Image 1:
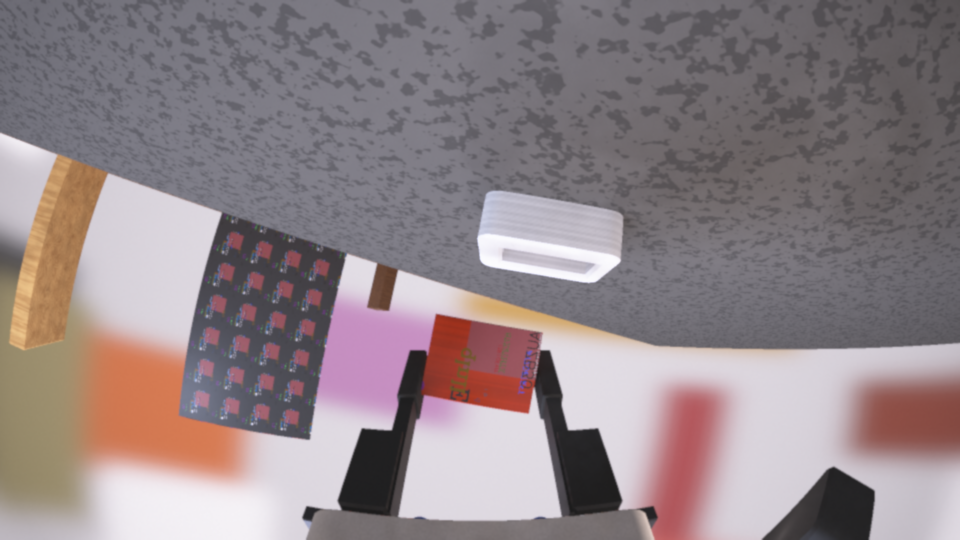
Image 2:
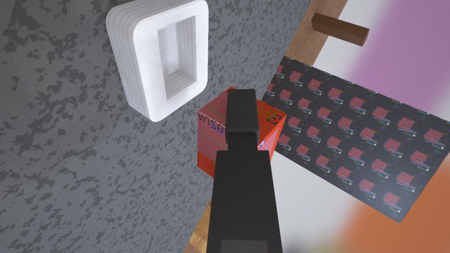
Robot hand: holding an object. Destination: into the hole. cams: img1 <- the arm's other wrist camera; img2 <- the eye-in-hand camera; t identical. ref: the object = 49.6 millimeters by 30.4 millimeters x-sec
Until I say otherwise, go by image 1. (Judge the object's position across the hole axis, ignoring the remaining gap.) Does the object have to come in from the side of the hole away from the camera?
No
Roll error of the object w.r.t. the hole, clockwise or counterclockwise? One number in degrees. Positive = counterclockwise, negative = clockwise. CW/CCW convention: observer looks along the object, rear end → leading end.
-2
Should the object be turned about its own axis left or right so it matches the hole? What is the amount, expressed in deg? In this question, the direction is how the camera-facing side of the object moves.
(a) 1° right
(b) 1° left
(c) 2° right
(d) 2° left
d
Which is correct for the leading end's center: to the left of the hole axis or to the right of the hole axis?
Left
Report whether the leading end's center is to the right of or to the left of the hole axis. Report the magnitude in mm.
Left, 24.7 mm
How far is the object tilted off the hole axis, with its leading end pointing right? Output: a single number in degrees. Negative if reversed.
0
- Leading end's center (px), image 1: [488, 325]
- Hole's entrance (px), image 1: [546, 264]
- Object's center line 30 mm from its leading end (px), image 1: [477, 385]
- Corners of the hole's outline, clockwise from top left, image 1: [502, 248], [598, 265], [584, 277], [501, 263]
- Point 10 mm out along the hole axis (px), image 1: [544, 281]
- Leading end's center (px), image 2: [213, 128]
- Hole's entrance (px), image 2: [182, 61]
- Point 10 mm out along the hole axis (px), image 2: [193, 66]
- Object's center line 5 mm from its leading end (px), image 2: [219, 132]
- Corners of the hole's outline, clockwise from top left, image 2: [159, 31], [197, 15], [198, 82], [168, 101]
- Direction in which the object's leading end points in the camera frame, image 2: [-0.79, -0.47, 0.39]
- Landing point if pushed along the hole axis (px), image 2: [169, 101]
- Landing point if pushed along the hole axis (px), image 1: [502, 249]
